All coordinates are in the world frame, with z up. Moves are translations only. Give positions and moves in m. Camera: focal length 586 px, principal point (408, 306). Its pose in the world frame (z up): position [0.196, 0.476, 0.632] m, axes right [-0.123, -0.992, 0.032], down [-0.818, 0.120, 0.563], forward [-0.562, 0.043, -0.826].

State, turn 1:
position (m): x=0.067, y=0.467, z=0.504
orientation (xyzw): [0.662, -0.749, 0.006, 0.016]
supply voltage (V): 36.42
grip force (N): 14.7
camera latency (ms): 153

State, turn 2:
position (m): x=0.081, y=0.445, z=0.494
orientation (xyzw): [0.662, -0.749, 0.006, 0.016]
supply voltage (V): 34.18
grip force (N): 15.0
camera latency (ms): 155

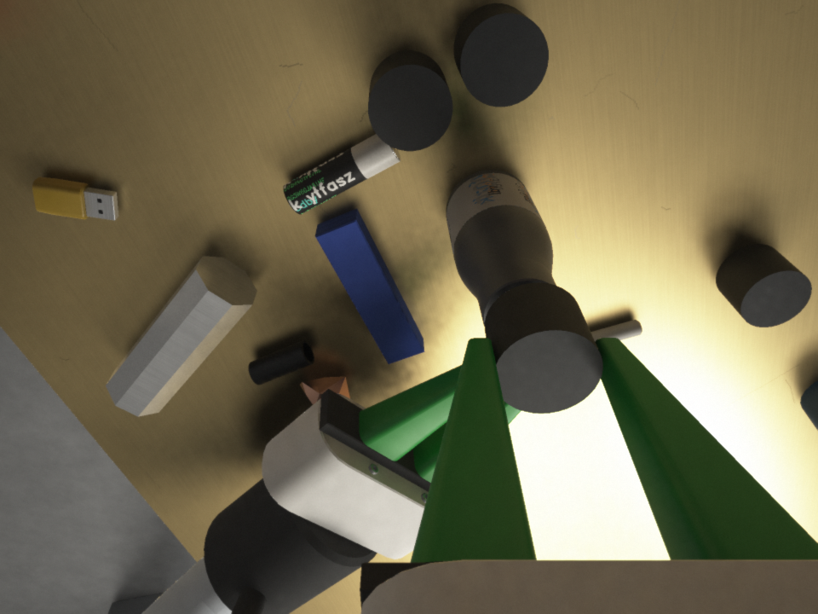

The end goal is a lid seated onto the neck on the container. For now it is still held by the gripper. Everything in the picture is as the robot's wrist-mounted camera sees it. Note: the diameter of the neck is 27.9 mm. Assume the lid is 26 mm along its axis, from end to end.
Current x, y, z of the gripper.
x=0.081, y=0.445, z=0.494
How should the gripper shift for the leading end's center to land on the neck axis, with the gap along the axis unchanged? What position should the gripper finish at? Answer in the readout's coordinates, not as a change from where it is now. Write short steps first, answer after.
Now at x=0.081, y=0.445, z=0.494
Move by x=-0.002, y=0.001, z=0.000
x: 0.081 - 0.002 = 0.079
y: 0.445 + 0.001 = 0.446
z: 0.494 + 0.000 = 0.494
Answer: x=0.079, y=0.446, z=0.494
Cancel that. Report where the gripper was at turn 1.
x=0.067, y=0.467, z=0.504
